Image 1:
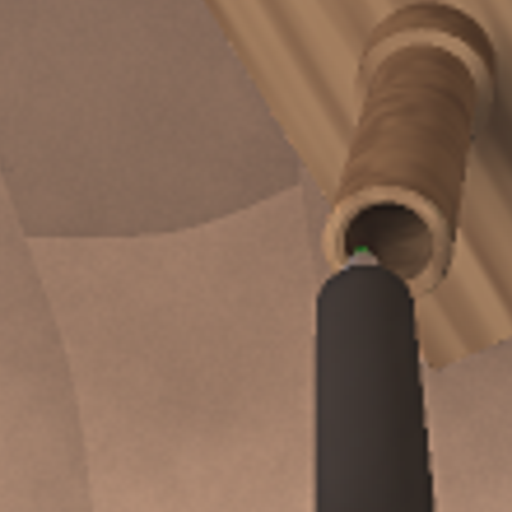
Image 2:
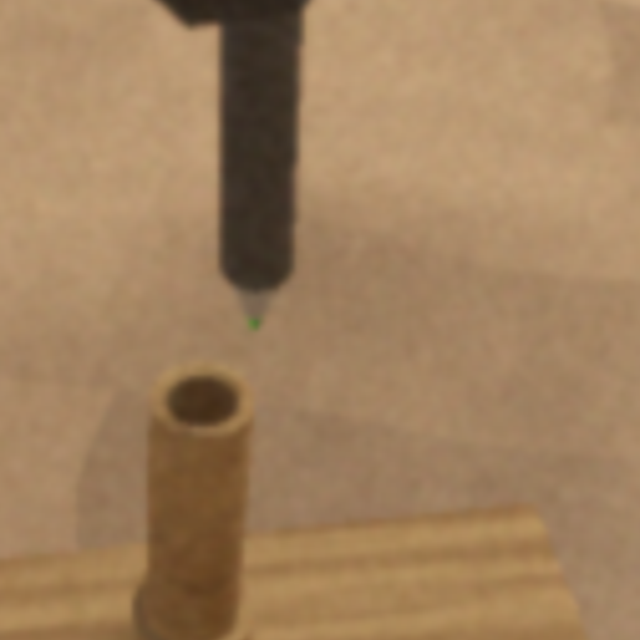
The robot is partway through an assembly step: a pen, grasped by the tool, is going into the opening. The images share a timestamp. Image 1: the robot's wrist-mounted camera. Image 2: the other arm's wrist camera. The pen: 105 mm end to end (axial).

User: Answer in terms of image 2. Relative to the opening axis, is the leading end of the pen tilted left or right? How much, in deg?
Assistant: Right, 2°

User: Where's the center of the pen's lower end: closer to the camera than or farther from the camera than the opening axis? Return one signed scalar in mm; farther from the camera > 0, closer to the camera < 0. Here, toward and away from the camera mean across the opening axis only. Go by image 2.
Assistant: -0.6

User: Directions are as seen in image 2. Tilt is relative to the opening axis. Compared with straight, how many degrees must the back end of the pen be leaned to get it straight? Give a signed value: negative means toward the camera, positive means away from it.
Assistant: +7°
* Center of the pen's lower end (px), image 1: [361, 251]
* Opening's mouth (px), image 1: [387, 247]
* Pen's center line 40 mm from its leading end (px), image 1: [373, 479]
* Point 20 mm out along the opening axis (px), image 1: [366, 339]
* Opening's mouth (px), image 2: [202, 397]
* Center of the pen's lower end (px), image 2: [255, 327]
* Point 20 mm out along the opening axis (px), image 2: [207, 283]
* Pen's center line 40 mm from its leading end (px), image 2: [259, 95]
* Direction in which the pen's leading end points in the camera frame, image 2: [0.08, 0.63, 0.77]
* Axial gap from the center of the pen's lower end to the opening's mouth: 13.6 mm
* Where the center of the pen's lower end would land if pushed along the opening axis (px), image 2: [249, 403]
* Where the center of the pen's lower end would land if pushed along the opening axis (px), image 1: [376, 193]

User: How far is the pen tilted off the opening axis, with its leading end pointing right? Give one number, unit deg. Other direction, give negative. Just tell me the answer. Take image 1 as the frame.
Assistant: -7

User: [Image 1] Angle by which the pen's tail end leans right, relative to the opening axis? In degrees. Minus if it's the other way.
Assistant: 7
